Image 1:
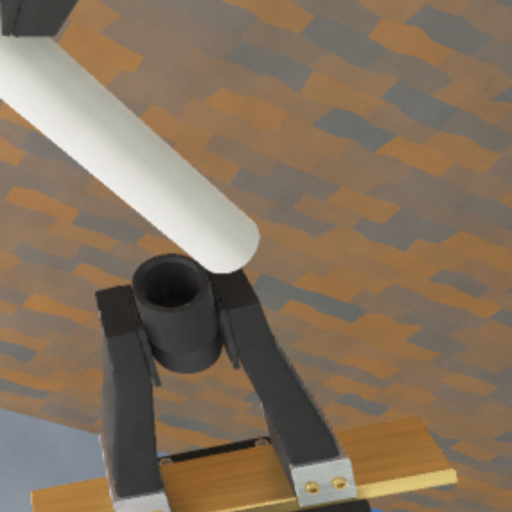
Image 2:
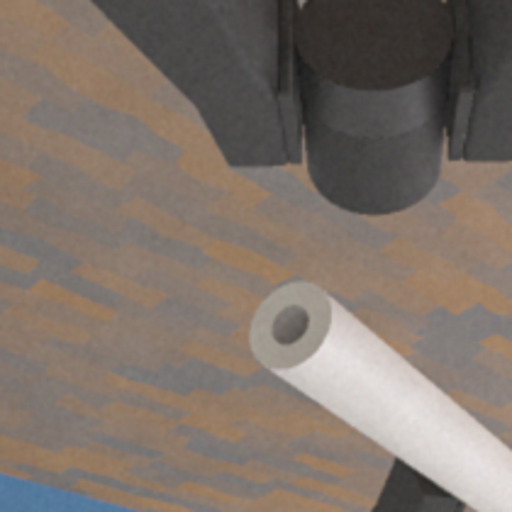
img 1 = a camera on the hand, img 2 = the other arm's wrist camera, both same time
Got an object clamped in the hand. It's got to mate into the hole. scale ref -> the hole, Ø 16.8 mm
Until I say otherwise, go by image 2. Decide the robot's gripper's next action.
Tilt the object's tail end 26.6° left, pivoting on its tip. Move the object 15.9 mm right and 14.4 mm farther from the camera. Then guide it straight in.
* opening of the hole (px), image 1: [169, 281]
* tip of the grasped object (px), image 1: [228, 243]
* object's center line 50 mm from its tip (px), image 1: [102, 135]
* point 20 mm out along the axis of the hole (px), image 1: [157, 235]
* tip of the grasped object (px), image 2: [290, 324]
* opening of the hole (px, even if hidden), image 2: [374, 158]
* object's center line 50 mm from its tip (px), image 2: [412, 418]
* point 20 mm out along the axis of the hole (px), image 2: [374, 225]
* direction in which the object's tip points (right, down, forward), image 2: [-0.47, -0.44, -0.77]
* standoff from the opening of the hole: 27.2 mm
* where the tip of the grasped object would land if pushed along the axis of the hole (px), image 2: [277, 243]
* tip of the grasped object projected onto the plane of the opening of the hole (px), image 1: [241, 311]
